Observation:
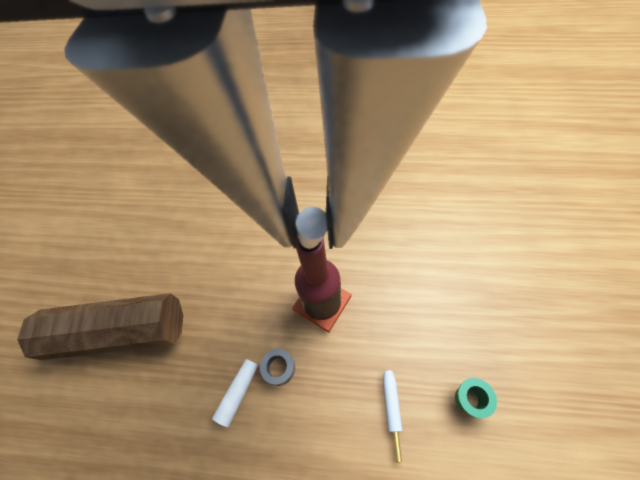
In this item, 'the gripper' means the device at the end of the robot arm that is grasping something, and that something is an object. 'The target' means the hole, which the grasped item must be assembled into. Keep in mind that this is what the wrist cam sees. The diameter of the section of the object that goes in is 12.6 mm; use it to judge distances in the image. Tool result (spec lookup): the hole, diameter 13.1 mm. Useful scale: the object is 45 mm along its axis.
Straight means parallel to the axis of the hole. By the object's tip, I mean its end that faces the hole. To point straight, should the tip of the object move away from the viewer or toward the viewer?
toward
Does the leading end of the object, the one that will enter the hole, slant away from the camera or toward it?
away
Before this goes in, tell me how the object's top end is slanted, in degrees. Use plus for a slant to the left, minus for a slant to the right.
-3°
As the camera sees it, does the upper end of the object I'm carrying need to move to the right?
No
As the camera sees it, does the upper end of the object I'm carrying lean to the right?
Yes
